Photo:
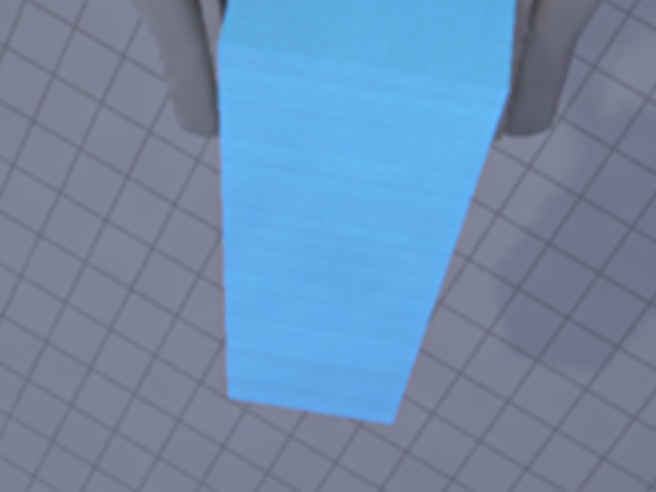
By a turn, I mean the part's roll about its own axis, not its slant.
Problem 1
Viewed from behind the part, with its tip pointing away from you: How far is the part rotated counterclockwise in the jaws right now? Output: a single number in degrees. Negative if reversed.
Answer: -8

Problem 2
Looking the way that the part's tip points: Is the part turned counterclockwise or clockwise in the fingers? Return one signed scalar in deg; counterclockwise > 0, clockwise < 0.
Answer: -8

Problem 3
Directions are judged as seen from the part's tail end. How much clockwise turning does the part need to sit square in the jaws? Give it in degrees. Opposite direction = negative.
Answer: -8
